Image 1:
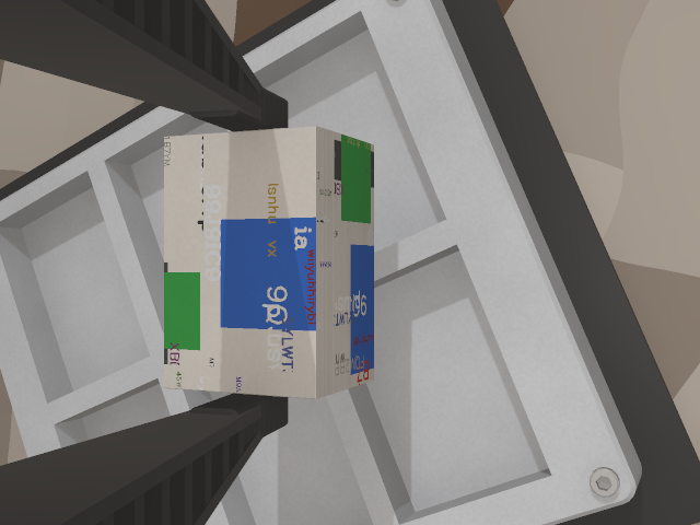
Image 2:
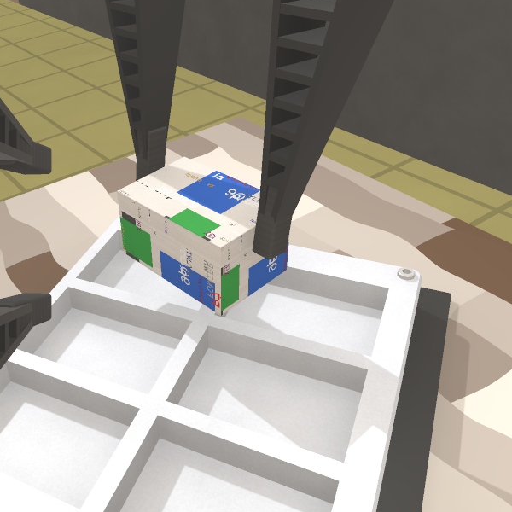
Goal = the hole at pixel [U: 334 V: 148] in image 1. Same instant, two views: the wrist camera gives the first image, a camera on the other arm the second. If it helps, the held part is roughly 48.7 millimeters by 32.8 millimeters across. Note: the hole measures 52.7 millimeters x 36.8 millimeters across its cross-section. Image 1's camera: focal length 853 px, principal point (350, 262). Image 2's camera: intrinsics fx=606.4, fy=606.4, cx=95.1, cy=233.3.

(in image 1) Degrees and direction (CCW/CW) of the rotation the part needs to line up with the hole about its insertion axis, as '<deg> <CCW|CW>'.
23 CCW

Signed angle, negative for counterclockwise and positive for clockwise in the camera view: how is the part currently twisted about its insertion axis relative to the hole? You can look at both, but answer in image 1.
23°

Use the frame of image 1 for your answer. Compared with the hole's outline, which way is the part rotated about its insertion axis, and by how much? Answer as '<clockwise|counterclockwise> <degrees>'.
clockwise 23

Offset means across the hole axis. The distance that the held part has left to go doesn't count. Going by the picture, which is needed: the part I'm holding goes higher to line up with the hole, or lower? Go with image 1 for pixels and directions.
higher

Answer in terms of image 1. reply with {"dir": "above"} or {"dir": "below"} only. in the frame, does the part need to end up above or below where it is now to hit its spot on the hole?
{"dir": "above"}

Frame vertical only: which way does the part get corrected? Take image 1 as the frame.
Toward the top

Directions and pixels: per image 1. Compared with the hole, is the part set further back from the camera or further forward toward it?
Further forward
